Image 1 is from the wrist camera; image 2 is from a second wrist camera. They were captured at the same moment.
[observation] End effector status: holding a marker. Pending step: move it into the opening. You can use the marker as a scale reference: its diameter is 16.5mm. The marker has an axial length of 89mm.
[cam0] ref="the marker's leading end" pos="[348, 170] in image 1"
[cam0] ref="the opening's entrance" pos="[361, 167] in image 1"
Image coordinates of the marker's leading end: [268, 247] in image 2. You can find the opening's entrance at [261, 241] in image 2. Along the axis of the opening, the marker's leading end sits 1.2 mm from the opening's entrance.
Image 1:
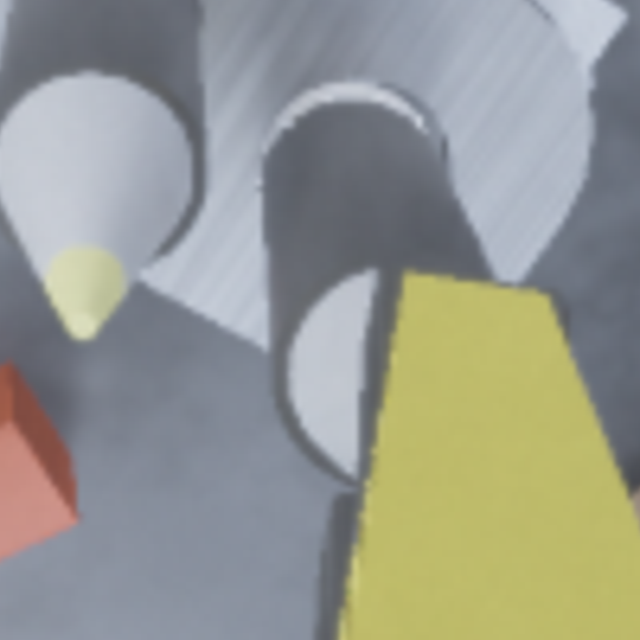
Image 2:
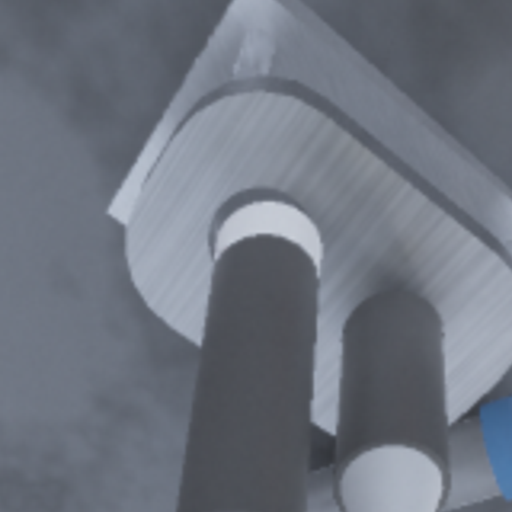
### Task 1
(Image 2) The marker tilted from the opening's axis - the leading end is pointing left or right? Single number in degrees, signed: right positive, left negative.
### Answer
-3
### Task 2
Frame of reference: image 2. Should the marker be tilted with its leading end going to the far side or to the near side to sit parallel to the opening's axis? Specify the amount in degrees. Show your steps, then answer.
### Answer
Leading end at [268, 247]
50 mm back along its center line: [244, 480]
If it were straight, that would be at [234, 436]
The difference has a component of 43.8 px to the far side
At about 6.4 px/mm, that's 43.8 / 6.4 = 6.8 mm
Its tail end leans asin(6.8 / 50) = 8° that way, so its leading end points to the near side
Final answer: far side, 8°
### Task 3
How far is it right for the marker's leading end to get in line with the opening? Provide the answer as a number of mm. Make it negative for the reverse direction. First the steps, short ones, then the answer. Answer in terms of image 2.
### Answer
Leading end at [268, 247], opening at [261, 241]
Gap along the axis ≈ 1.2 mm
Pushed straight in, it lands at [269, 243]
Its miss has a component of 8.6 px right
Scale that way ≈ 6.34 px/mm
Offset = 8.6 / 6.34 = 1.4 mm
Final answer: -1.4
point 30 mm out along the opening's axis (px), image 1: [394, 296]
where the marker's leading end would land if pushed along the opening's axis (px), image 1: [347, 165]
